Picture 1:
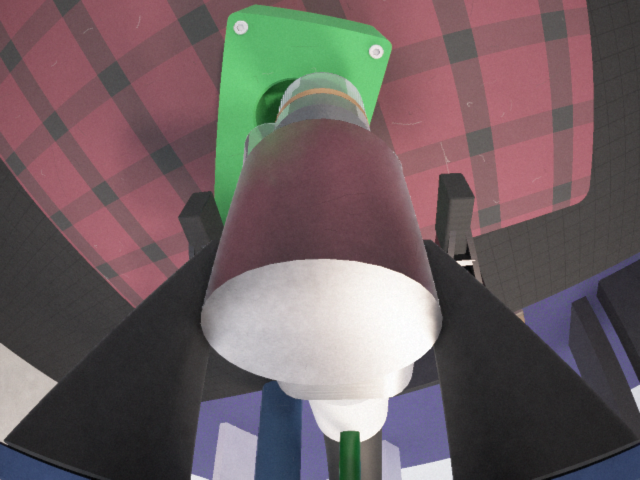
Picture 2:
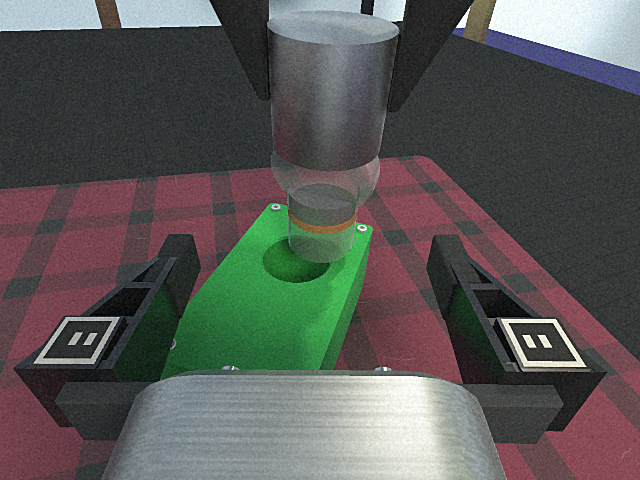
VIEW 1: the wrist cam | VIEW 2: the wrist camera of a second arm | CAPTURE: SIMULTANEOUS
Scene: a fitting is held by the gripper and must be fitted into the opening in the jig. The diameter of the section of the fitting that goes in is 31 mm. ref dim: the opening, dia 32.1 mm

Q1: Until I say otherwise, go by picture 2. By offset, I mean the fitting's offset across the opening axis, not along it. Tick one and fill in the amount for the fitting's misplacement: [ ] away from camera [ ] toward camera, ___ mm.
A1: Away from camera, 4.8 mm
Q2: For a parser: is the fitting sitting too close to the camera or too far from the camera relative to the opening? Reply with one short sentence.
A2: It is too far from the camera.
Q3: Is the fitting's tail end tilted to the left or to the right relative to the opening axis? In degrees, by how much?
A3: left, 1°
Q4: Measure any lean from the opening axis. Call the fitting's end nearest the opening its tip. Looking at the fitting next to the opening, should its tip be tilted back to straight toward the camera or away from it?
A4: Its tip should be tilted back toward the camera.
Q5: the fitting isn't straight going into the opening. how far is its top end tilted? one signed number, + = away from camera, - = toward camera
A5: -3°
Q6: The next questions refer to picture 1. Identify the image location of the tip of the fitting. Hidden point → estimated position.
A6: [321, 109]
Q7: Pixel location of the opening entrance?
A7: [295, 118]
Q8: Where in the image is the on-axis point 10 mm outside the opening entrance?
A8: [293, 128]
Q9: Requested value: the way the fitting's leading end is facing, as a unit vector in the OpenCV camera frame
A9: [0.00, -0.70, 0.71]
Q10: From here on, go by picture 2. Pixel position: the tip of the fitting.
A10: [320, 241]
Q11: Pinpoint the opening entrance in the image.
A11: [296, 257]
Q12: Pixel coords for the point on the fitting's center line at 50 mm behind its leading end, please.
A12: [326, 147]
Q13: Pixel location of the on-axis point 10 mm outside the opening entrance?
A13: [296, 241]
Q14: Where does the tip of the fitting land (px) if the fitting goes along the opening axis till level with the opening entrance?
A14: [319, 251]
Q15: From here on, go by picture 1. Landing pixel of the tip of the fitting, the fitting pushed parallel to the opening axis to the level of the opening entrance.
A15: [321, 103]
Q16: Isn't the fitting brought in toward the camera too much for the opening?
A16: Yes
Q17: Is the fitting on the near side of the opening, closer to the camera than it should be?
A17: Yes
